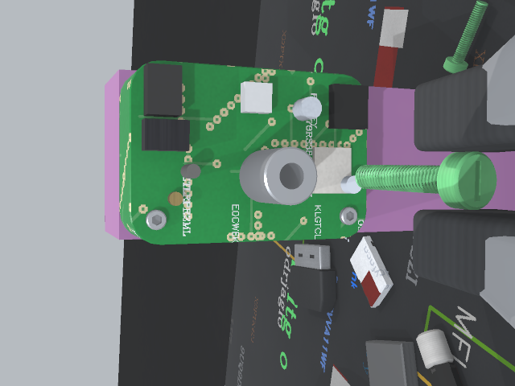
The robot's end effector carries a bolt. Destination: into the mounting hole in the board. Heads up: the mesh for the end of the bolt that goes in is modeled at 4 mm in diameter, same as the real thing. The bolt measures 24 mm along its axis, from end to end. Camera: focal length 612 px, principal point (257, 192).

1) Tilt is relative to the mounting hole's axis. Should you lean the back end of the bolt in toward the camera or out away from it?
toward
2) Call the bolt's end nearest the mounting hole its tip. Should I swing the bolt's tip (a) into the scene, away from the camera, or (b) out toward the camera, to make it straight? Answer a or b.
a
